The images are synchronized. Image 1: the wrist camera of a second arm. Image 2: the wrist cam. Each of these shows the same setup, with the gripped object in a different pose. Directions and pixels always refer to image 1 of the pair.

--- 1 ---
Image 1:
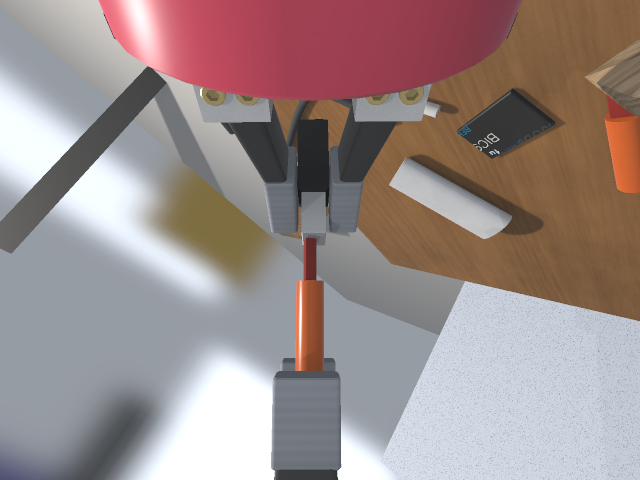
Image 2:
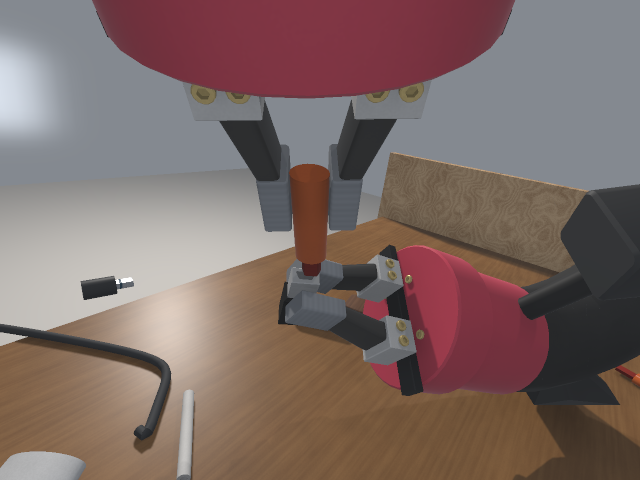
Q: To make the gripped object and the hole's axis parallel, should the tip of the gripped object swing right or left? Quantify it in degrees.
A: Left, 0.6°
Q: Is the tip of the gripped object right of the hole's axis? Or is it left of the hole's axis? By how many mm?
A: Left, 1 mm
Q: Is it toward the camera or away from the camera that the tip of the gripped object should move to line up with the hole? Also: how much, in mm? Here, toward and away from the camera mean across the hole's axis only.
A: Away, 2 mm
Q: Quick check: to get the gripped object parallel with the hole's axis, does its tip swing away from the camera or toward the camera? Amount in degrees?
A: Away, 10.8°
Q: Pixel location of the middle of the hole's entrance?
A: (313, 239)

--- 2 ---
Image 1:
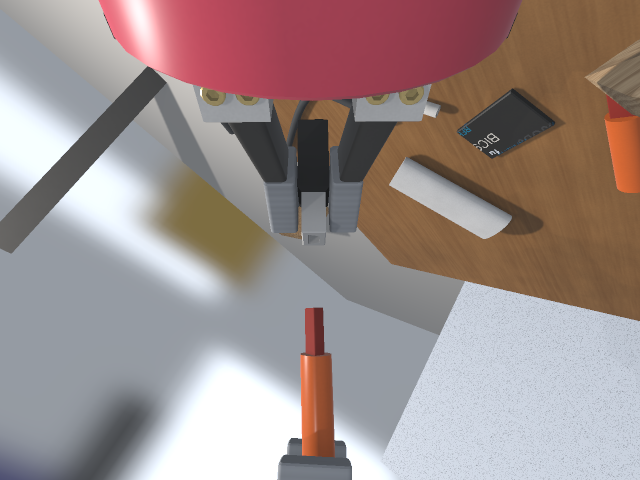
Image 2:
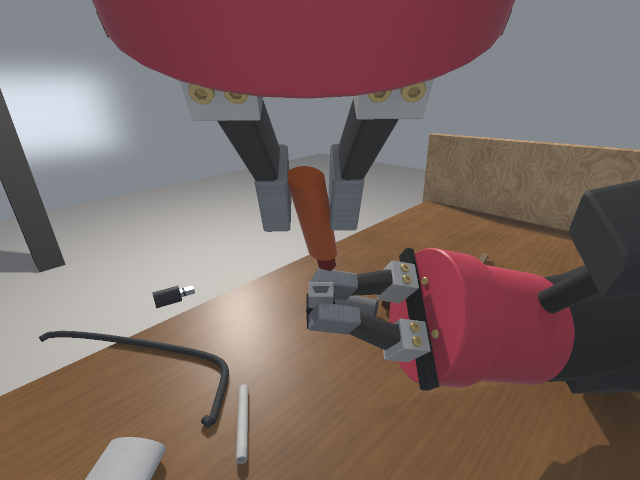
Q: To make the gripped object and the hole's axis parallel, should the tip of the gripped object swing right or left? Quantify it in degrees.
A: Right, 1.1°
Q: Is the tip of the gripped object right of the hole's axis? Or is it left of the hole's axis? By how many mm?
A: 0 mm
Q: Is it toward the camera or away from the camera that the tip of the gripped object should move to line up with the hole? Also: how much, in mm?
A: Away, 2 mm
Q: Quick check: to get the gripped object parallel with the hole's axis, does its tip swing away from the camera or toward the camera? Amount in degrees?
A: Away, 8.0°
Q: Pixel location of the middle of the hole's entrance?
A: (313, 239)

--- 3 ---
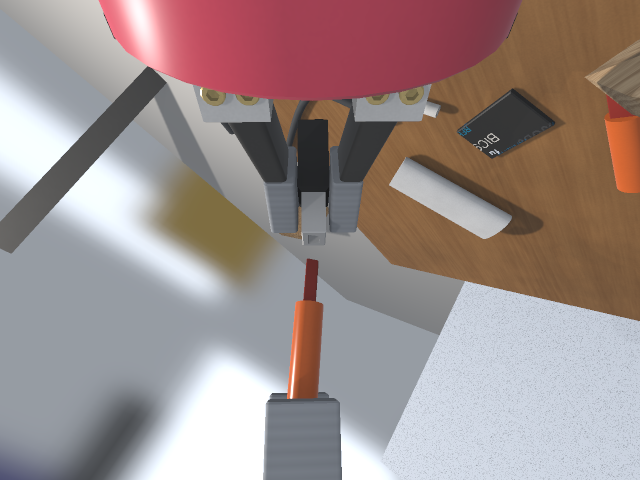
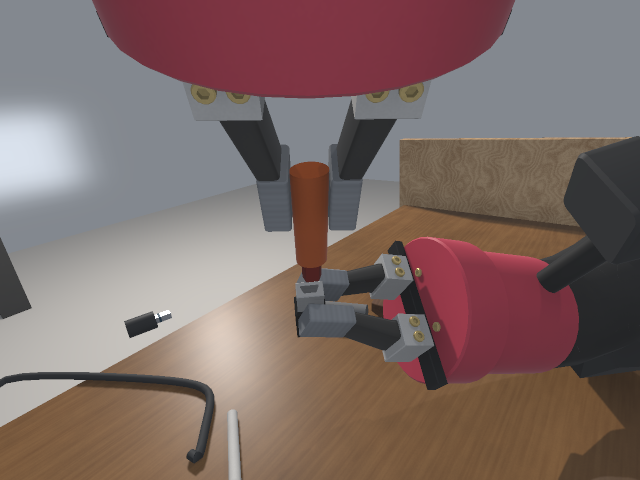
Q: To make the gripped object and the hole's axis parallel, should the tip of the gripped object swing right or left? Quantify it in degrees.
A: Left, 4.5°
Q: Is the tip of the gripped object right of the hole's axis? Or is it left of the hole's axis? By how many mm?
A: 0 mm
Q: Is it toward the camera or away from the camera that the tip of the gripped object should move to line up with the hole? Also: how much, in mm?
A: Away, 1 mm
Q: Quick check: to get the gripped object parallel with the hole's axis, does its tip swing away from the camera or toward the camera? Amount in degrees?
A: Away, 0.1°
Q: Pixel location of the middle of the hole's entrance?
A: (313, 239)
